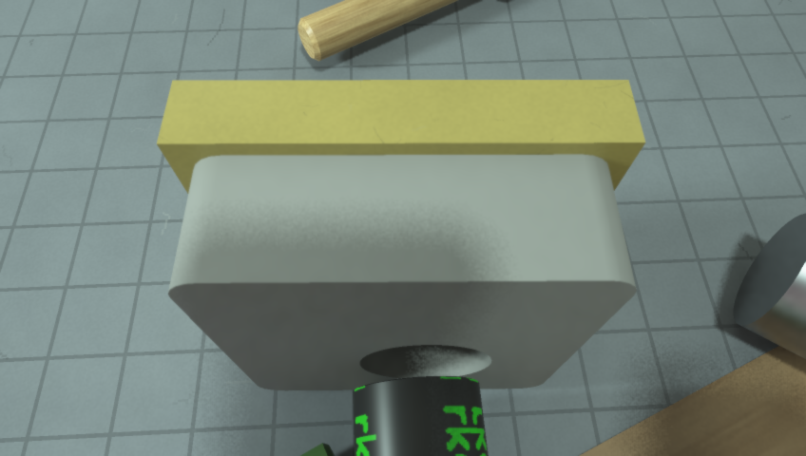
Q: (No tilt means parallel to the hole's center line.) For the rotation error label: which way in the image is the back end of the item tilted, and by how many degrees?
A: Right, 3°
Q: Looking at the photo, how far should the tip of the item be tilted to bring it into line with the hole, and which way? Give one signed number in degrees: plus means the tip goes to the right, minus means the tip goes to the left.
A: 3°
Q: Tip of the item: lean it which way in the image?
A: Right
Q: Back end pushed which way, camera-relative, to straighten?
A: Toward the camera.
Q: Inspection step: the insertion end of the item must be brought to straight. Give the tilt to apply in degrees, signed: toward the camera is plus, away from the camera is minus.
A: -4°
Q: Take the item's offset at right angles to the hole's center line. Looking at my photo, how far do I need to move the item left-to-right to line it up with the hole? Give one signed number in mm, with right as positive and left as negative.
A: +2.1 mm
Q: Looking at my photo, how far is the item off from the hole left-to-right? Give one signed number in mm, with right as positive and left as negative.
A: -2.1 mm
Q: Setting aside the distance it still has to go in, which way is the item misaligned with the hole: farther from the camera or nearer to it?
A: Farther
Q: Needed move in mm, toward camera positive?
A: 3.9 mm
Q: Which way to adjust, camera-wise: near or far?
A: Near.
